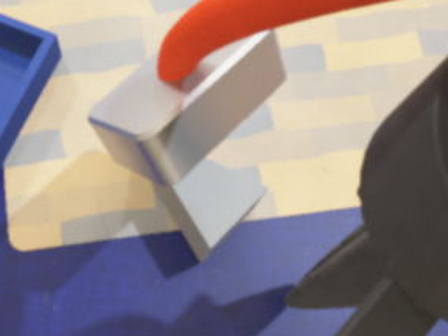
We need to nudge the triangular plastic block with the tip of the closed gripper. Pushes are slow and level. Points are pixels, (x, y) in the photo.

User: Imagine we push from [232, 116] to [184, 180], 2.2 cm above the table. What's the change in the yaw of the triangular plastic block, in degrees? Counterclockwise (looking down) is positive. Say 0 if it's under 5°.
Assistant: 37
